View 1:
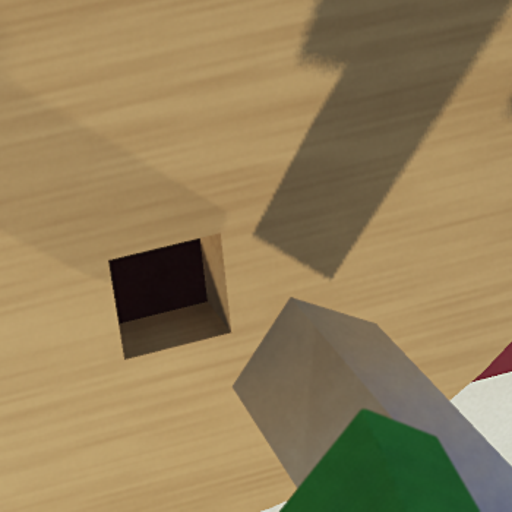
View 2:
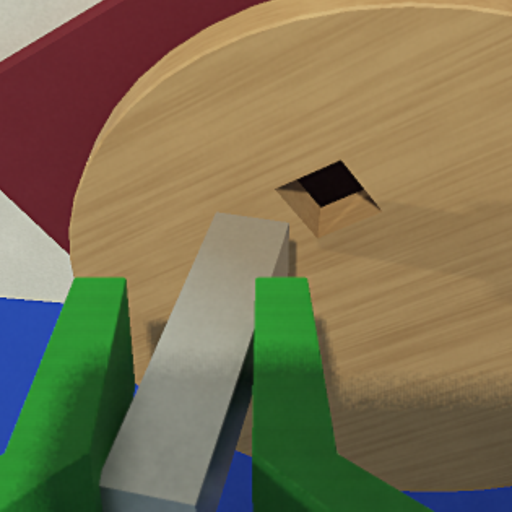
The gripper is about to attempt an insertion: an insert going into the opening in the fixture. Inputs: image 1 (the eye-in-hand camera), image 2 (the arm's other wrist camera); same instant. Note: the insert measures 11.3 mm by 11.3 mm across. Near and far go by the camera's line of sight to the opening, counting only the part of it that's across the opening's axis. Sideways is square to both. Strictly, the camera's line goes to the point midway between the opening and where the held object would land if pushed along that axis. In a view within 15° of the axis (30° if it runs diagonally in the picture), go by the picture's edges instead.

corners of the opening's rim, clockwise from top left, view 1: [108, 260], [220, 233], [231, 332], [124, 359]
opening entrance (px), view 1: [171, 297]
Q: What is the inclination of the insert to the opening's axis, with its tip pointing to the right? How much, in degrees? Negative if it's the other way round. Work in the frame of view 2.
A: +7
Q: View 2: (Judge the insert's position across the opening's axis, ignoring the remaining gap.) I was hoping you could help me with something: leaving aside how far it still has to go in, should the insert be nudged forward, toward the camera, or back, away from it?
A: forward
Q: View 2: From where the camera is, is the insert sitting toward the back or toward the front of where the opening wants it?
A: back
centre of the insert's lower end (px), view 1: [304, 355]
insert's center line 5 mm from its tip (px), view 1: [330, 388]
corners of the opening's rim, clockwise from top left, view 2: [274, 189], [340, 159], [382, 211], [317, 238]
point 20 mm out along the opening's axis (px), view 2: [319, 296]
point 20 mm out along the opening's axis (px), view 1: [247, 405]
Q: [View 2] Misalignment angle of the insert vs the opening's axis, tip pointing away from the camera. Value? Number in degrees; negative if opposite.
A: +5
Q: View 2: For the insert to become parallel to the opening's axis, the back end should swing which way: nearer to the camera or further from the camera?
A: further
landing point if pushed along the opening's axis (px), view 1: [265, 310]
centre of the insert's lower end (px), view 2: [252, 246]
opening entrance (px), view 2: [328, 200]
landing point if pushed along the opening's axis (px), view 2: [259, 205]
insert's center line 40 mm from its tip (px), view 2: [173, 458]
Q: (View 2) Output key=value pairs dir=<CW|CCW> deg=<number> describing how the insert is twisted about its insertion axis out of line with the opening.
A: dir=CW deg=34
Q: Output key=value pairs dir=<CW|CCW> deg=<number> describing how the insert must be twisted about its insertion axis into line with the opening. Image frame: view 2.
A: dir=CCW deg=34
